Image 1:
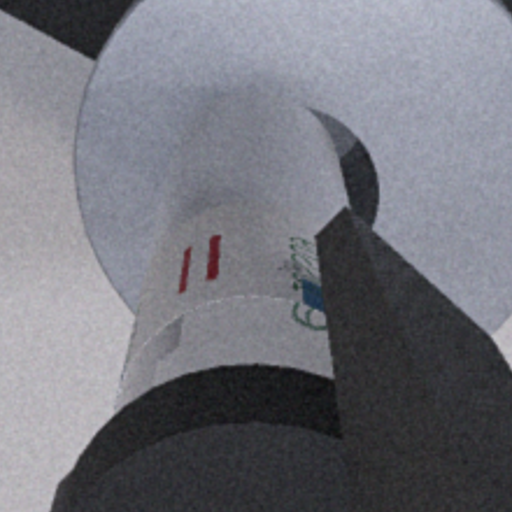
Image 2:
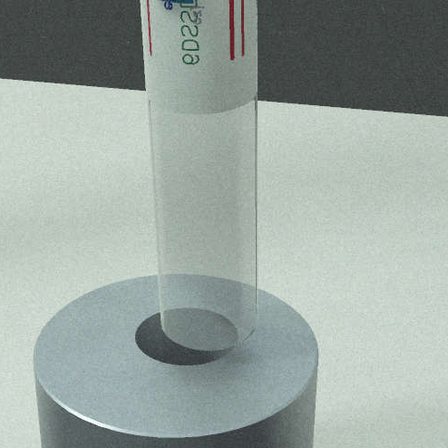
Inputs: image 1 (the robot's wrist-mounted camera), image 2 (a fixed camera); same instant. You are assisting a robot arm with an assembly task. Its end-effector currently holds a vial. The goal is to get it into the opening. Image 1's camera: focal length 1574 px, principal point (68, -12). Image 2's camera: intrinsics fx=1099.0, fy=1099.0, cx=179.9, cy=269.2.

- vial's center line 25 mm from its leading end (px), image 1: (254, 230)
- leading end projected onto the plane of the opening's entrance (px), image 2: (209, 342)
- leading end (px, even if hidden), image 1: (254, 172)
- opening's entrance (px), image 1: (288, 192)
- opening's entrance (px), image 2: (186, 335)
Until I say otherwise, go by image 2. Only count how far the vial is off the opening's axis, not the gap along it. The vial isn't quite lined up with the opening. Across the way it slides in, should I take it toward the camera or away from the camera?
away
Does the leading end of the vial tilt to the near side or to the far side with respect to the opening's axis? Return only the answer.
far side
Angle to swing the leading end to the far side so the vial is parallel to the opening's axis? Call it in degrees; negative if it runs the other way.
-3
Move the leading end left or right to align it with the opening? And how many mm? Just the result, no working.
left, 4.7 mm
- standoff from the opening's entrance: 4.5 mm
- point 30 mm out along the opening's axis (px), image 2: (185, 206)
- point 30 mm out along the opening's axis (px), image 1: (283, 277)
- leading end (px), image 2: (209, 324)
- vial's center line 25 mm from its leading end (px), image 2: (206, 218)
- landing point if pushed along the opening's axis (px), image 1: (255, 161)
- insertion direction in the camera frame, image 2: [0.01, 0.86, 0.51]
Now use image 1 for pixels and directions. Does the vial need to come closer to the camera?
No.
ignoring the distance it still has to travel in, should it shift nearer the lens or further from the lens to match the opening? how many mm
further from the lens, 3.3 mm
